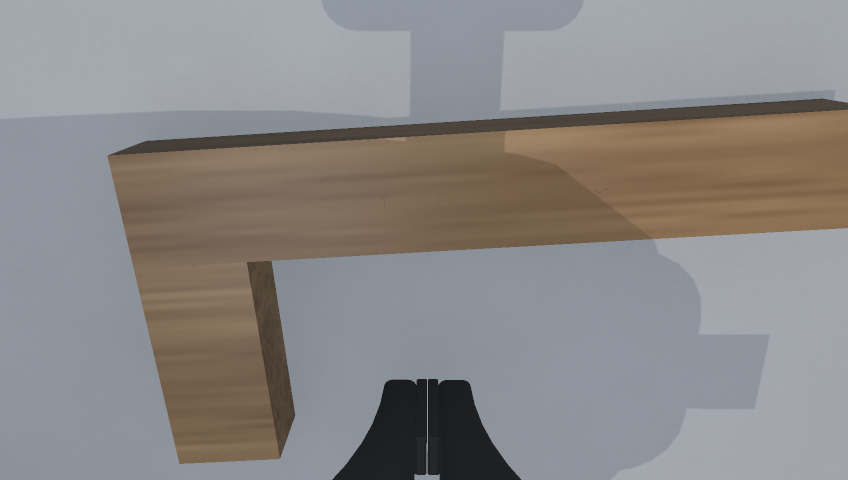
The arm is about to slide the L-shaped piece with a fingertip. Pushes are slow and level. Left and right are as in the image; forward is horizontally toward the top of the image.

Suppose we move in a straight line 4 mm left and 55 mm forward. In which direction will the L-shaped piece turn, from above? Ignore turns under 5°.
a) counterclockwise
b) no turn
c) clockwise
b

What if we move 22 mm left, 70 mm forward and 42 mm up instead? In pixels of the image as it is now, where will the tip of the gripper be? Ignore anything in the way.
(227, 57)
